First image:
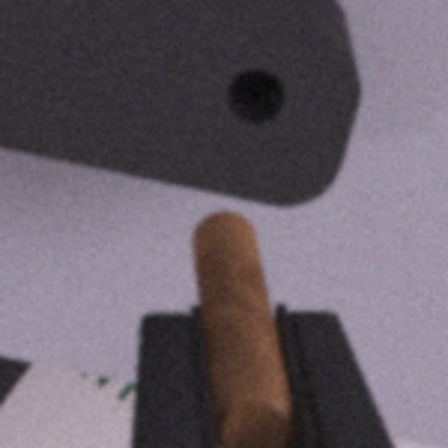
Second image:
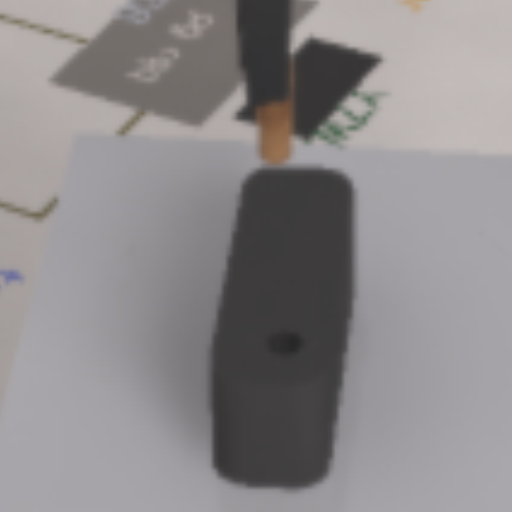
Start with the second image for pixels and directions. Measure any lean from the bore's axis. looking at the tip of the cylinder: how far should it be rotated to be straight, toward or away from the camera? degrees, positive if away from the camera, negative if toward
-4°
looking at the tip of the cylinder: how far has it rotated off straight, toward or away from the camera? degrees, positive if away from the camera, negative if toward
+4°
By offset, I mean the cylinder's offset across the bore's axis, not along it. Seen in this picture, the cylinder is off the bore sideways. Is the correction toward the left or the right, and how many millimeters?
Toward the right, 0.8 mm
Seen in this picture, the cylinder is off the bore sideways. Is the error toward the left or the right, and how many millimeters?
Toward the left, 0.8 mm
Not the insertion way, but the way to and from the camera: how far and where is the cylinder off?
3.4 mm too far from the camera
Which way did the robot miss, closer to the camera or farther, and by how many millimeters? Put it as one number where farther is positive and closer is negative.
+3.4 mm
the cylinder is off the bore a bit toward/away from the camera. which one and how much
away, 3.4 mm
